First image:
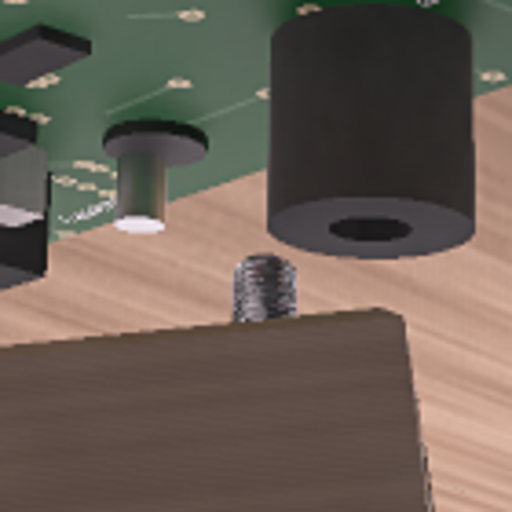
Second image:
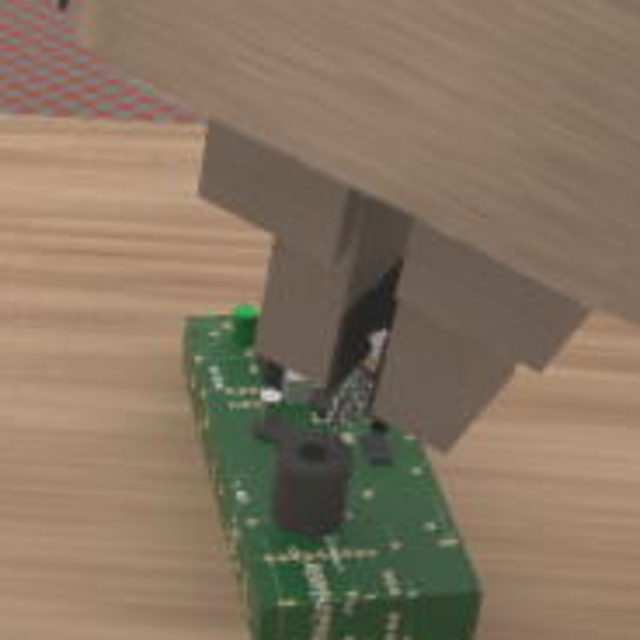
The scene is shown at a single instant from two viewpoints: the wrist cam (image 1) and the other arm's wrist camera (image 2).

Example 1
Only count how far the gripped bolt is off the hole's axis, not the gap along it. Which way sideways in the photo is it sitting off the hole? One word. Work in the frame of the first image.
left

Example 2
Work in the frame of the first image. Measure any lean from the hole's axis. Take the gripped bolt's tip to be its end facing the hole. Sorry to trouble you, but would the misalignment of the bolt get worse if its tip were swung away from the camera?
Yes

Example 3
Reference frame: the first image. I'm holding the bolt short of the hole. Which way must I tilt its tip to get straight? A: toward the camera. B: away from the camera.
A

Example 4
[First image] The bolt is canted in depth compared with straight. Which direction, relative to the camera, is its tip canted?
Away from the camera
